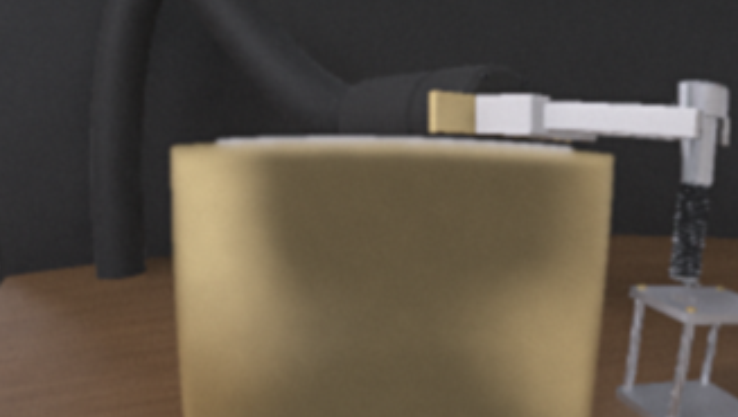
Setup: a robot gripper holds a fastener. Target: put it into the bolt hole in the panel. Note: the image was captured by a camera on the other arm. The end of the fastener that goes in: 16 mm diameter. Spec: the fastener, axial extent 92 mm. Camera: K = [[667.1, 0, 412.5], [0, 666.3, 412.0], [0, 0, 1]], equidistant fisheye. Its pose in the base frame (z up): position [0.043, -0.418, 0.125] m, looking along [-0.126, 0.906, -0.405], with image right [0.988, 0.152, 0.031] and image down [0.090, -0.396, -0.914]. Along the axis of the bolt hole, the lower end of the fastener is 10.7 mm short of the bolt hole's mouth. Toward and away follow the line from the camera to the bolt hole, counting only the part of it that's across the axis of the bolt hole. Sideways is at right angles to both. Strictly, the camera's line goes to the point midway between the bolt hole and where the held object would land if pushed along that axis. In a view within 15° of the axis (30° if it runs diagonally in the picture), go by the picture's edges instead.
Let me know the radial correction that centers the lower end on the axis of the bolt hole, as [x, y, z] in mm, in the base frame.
[2.1, 1.4, 0.0]

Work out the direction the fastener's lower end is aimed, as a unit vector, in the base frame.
[0.01, 0.00, -1.00]

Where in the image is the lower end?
(684, 277)

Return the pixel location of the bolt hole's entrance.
(684, 298)

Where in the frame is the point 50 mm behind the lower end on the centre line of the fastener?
(695, 173)

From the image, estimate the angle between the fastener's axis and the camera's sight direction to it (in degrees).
80 degrees

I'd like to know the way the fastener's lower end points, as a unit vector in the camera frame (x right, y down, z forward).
[-0.02, 0.92, 0.40]

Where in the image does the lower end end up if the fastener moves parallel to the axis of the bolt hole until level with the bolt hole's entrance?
(681, 299)
